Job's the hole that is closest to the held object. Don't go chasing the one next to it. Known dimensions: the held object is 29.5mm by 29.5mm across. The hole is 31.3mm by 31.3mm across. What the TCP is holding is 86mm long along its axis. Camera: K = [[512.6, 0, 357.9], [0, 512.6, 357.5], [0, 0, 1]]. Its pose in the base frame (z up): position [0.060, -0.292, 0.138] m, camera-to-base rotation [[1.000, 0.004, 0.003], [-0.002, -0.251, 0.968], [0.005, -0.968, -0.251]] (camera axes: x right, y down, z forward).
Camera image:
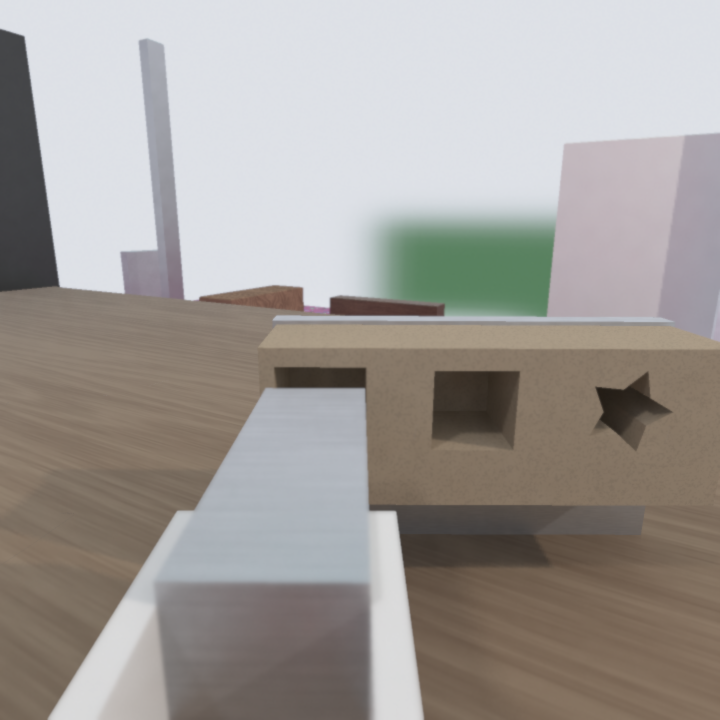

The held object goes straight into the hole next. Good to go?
Yes. It's lined up and straight, so slide it straight in.
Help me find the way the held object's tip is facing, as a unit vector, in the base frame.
[0.00, 1.00, 0.00]
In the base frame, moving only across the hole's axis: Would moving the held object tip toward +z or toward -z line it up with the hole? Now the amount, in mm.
-z, 0.4 mm
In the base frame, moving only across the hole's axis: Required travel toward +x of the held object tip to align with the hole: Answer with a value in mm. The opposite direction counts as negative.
0.0
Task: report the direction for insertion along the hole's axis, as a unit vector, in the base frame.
[0.00, 1.00, 0.00]
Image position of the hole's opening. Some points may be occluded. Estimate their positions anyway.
(320, 410)
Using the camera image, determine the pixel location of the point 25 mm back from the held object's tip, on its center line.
(308, 472)
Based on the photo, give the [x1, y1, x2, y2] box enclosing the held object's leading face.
[265, 388, 364, 478]
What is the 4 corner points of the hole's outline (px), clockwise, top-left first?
(273, 367), (366, 367), (365, 452), (277, 452)
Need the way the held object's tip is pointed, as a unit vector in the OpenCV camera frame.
[0.00, -0.25, 0.97]
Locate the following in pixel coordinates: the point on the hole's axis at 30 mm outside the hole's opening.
(313, 447)
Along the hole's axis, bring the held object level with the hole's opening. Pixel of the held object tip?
(320, 409)
